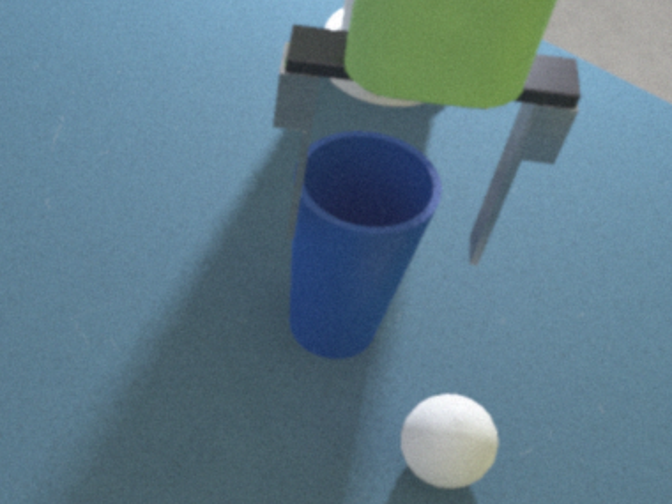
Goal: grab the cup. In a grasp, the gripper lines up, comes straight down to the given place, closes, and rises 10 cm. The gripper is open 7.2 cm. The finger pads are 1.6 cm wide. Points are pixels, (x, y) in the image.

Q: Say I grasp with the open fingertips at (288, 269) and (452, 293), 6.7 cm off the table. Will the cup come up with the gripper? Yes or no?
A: No
